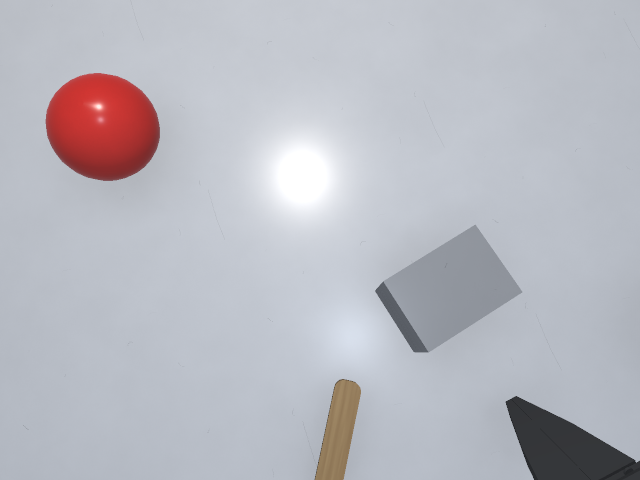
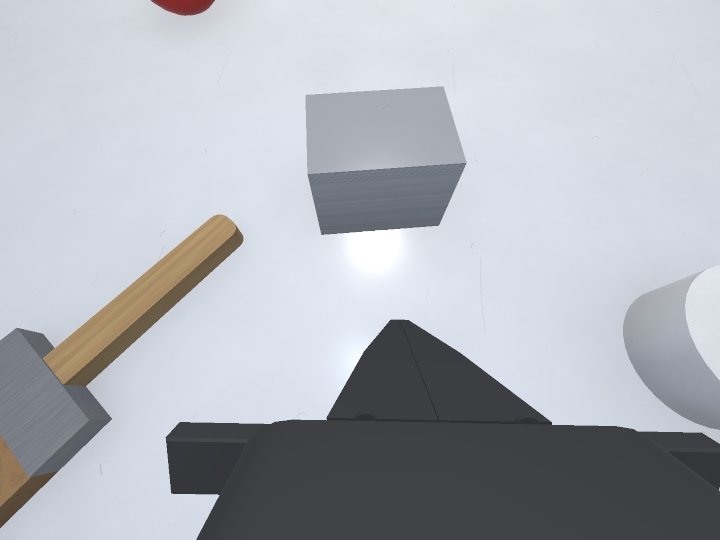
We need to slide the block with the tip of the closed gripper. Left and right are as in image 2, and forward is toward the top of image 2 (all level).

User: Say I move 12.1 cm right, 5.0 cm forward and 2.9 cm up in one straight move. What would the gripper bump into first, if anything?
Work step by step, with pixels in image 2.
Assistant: Path of the gripper's tip: (398, 332) to (659, 212)
Height above the table: 0.8 cm to 3.7 cm
Nothing is in the way.
Answer: Nothing
